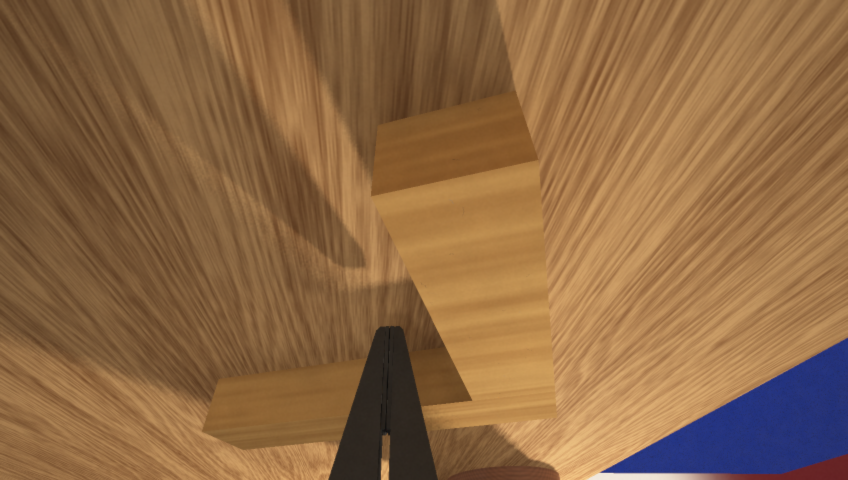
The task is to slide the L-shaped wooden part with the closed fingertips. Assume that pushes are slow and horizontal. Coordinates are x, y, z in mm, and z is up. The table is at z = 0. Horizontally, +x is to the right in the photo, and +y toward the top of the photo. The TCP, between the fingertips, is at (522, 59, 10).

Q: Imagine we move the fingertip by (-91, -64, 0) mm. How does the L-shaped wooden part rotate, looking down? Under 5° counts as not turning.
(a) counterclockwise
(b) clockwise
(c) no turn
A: c
